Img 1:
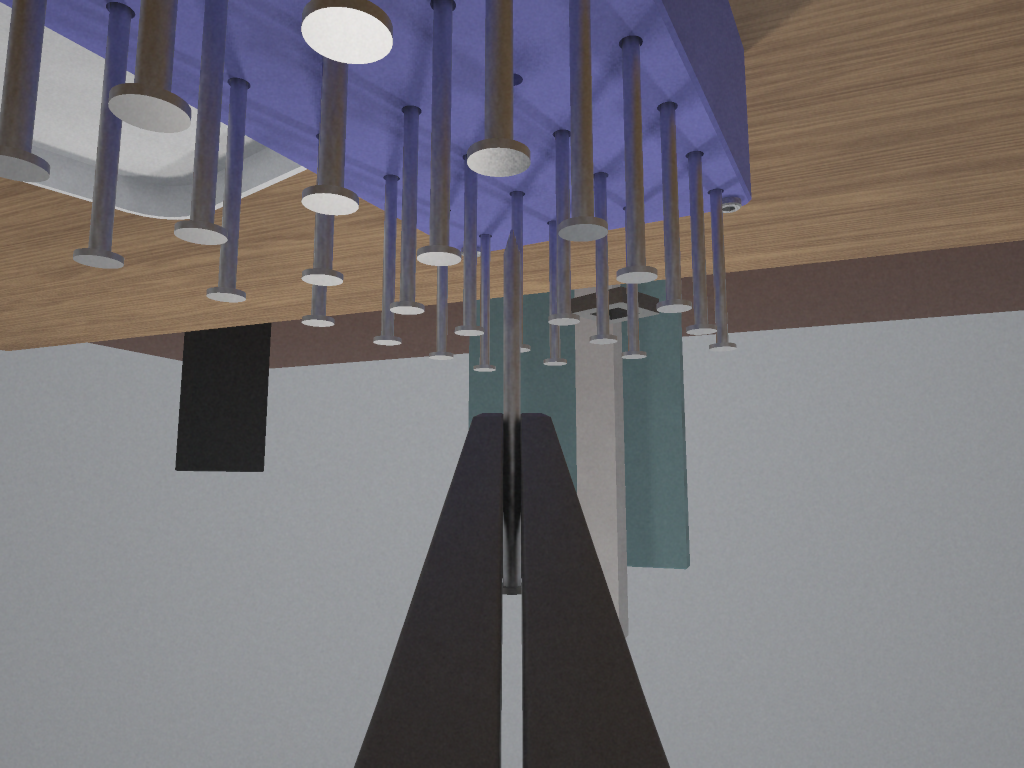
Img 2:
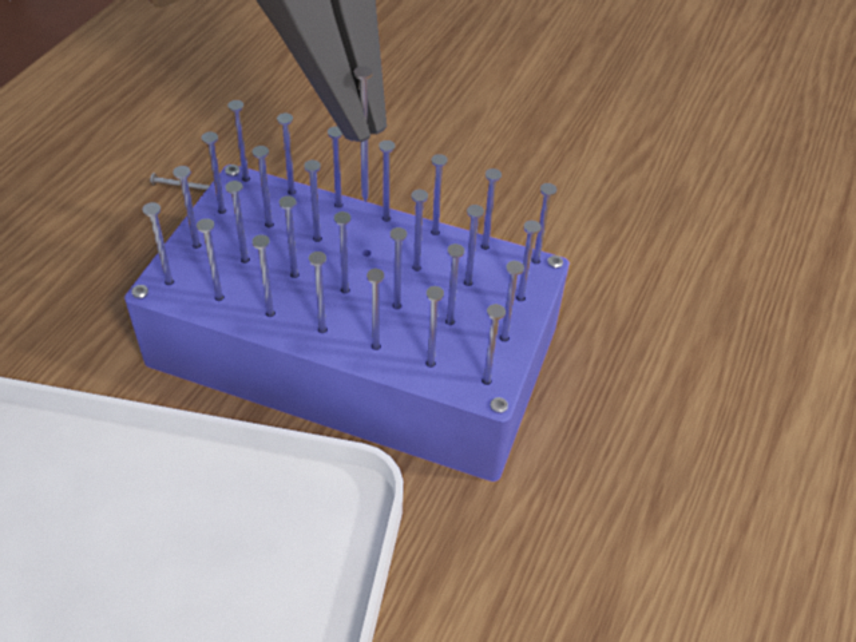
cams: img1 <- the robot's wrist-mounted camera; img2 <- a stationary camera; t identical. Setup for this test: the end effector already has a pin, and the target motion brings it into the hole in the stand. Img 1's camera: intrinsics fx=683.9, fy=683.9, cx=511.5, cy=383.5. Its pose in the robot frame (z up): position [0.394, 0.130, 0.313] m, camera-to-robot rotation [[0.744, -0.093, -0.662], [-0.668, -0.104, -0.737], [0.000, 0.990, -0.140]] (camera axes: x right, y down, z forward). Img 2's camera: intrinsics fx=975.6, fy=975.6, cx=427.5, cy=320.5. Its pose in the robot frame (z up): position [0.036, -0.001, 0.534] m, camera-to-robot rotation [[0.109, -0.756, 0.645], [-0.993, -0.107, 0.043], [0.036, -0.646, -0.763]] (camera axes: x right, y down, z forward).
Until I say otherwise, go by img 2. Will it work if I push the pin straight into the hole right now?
Yes. It's lined up and straight, so push it straight in.
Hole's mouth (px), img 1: (511, 79)
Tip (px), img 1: (511, 229)
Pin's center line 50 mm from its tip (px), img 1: (511, 520)
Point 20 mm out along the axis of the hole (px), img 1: (511, 184)
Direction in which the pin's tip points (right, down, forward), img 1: [0.00, -0.99, 0.14]
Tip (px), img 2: (365, 202)
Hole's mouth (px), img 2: (366, 253)
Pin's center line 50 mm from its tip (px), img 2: (363, 98)
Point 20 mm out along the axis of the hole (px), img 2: (366, 218)
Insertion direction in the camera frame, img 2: [-0.04, 0.65, 0.76]
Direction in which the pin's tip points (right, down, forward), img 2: [-0.04, 0.65, 0.76]
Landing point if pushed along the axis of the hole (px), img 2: (366, 252)
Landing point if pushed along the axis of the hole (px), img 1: (512, 78)
